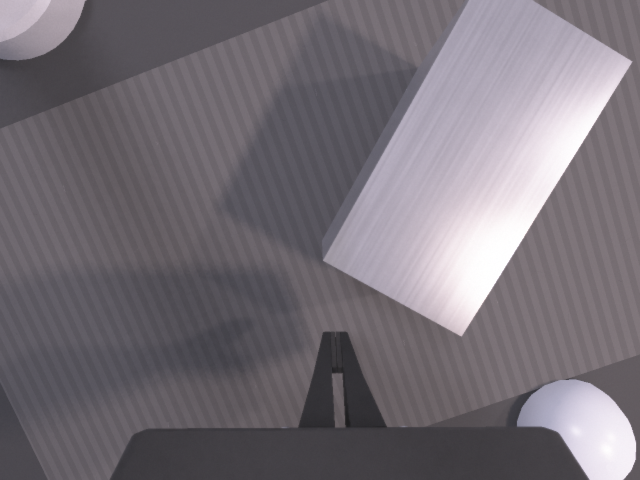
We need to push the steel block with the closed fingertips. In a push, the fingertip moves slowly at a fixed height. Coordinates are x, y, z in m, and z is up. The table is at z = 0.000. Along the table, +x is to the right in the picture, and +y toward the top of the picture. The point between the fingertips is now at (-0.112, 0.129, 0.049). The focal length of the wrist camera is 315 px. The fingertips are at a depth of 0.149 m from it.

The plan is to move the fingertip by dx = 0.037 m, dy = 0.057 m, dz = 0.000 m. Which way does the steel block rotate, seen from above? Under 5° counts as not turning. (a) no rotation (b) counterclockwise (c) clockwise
a

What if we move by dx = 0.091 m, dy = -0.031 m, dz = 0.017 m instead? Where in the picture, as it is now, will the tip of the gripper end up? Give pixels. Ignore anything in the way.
(548, 420)

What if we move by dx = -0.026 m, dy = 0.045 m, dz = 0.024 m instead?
(270, 244)

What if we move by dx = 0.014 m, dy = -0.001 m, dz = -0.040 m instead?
(356, 309)
